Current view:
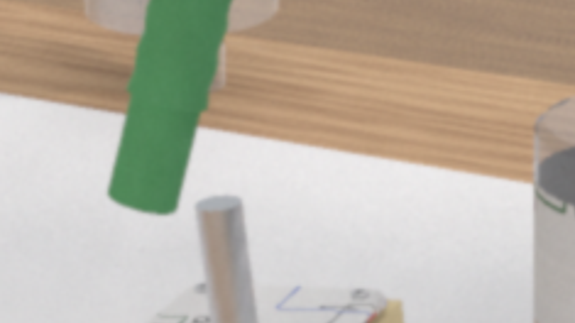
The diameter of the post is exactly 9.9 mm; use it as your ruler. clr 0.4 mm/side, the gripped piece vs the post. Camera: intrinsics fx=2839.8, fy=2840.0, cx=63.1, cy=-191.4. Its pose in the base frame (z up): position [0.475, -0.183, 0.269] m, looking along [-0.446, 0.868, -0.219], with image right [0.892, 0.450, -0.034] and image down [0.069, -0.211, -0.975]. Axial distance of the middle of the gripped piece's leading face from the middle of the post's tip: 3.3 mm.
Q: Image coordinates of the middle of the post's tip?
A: (218, 203)
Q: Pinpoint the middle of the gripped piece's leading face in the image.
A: (141, 202)
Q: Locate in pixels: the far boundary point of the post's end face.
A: (217, 195)
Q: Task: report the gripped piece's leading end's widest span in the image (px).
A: 72 px
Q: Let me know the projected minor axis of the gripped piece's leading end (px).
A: 19 px
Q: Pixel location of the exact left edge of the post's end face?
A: (194, 206)
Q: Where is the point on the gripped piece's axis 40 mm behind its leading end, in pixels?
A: (187, 15)
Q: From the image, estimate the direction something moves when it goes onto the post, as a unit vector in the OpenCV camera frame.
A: [0.14, 0.98, 0.17]
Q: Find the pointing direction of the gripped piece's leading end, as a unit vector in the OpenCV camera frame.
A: [-0.23, 0.96, 0.14]
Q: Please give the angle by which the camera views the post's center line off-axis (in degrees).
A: 72°
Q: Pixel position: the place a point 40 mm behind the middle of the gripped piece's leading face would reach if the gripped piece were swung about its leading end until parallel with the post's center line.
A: (115, 13)
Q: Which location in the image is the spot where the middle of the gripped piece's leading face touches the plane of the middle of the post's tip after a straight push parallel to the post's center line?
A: (143, 218)
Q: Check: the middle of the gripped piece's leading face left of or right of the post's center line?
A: Left
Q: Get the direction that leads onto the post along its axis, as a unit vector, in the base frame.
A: [0.11, 0.00, -0.99]
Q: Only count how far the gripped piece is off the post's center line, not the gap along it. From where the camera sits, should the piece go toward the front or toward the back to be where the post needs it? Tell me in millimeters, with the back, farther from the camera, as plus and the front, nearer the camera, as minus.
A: +3 mm
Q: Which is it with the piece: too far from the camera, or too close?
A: Too close to the camera, 3 mm.
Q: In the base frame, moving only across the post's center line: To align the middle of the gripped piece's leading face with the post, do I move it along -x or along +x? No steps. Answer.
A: +x
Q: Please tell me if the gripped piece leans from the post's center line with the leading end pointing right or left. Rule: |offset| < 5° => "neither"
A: Left
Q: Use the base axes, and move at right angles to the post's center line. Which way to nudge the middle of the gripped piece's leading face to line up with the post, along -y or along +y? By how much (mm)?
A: +y, 10 mm
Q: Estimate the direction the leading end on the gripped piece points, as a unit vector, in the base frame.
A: [-0.20, -0.19, -0.96]
